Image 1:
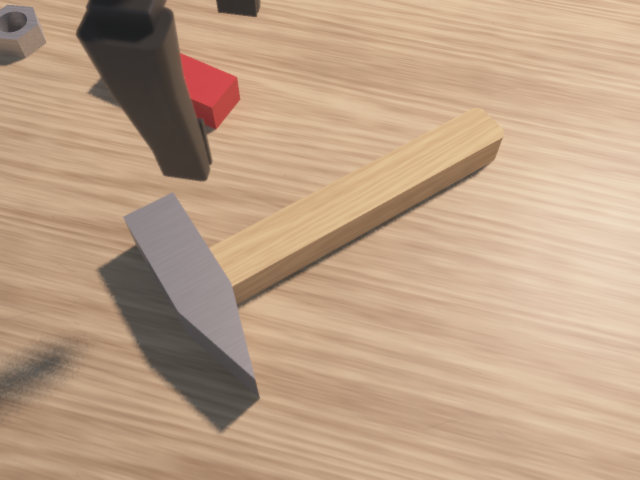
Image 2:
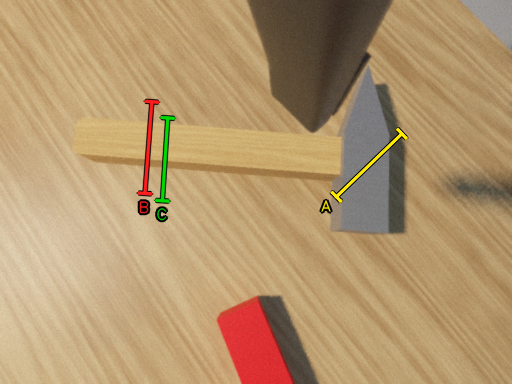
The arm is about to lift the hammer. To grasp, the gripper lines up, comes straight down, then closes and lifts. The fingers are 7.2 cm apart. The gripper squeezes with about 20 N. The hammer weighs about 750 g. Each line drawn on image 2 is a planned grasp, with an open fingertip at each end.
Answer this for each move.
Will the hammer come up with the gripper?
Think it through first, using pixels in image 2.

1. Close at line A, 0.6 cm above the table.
Open fingertips: (336, 196) and (401, 133)
Way in: a finger hits the hammer at (352, 201).
Answer: No
